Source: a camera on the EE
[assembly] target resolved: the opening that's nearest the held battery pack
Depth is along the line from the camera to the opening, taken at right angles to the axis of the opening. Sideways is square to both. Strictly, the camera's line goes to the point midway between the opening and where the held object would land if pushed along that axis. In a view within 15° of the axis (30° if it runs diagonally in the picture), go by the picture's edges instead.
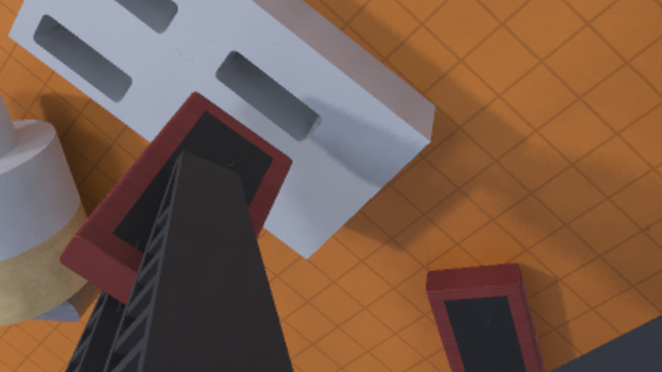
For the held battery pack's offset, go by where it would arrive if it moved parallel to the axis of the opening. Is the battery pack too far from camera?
Yes
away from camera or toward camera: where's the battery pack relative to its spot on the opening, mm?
away from camera, 5.8 mm
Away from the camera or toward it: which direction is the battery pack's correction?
Toward the camera.
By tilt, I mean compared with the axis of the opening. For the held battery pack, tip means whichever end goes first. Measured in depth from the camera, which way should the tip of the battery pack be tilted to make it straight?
Away from the camera
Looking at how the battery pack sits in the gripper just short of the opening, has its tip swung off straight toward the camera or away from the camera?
Its tip has swung 6° toward the camera.
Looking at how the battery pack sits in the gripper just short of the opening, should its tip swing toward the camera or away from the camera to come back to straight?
Its tip should swing 6° away from the camera.
